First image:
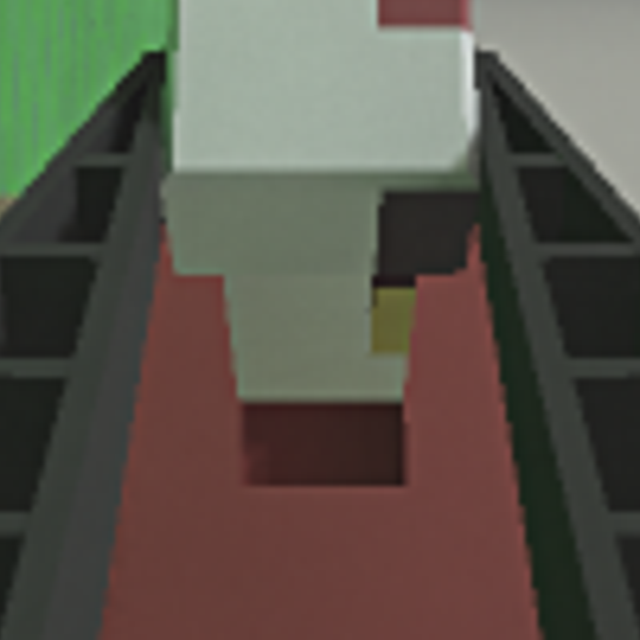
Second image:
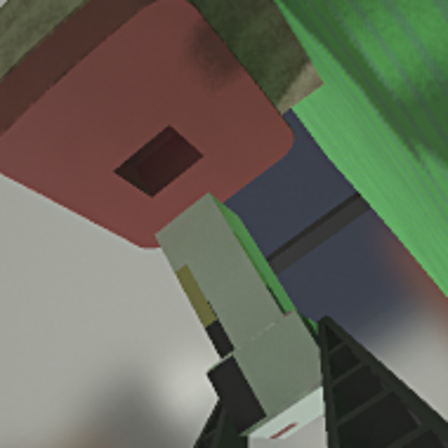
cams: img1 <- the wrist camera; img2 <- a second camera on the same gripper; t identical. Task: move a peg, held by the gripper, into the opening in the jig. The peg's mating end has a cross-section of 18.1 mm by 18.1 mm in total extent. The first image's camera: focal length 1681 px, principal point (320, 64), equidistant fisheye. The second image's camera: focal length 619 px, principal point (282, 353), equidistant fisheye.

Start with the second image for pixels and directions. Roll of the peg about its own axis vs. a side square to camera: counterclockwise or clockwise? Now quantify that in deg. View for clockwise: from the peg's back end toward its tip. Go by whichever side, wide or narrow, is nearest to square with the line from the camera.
14 degrees counterclockwise

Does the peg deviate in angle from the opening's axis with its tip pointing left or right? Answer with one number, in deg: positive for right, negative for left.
0
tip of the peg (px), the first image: (320, 323)
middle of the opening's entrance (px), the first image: (322, 407)
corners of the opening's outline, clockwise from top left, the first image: (242, 332), (402, 332), (406, 485), (238, 485)
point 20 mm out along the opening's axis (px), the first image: (322, 348)
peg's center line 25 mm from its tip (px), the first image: (320, 226)
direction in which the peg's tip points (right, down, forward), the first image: [0.00, 0.52, 0.85]
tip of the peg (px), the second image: (197, 225)
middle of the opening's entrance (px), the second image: (159, 163)
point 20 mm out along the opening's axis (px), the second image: (187, 212)
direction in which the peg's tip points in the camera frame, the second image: [-0.48, -0.82, 0.32]
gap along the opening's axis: 0.0247 m
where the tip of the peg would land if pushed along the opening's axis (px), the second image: (162, 164)
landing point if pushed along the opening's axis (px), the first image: (320, 399)
